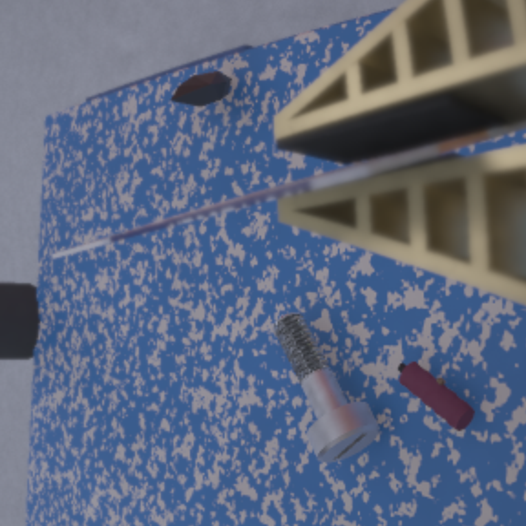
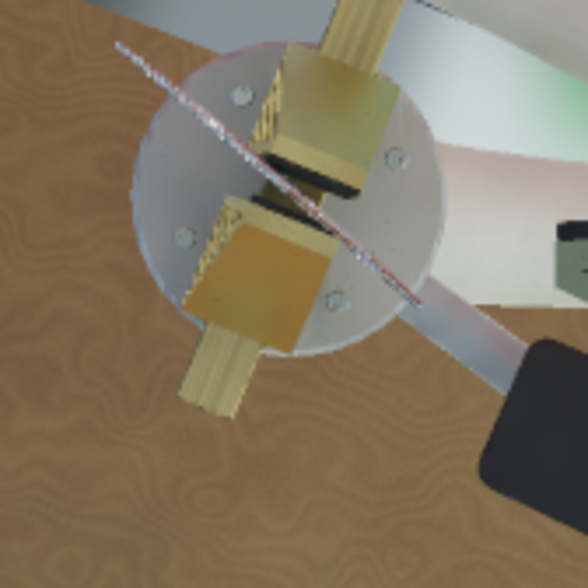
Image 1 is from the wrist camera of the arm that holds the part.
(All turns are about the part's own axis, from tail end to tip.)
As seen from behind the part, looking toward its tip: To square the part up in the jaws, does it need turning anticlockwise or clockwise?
Clockwise
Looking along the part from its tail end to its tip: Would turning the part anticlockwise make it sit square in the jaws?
No
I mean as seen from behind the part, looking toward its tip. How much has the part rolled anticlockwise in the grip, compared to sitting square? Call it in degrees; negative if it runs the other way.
19
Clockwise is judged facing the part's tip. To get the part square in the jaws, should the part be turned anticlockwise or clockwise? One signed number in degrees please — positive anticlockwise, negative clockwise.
19
